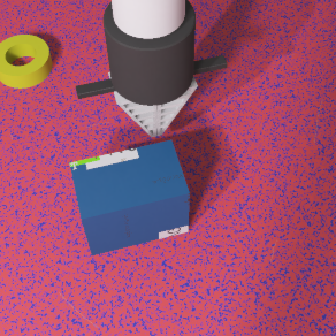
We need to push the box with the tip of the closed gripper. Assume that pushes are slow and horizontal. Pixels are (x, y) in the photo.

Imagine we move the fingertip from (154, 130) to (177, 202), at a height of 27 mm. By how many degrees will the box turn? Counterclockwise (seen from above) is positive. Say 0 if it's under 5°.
-44
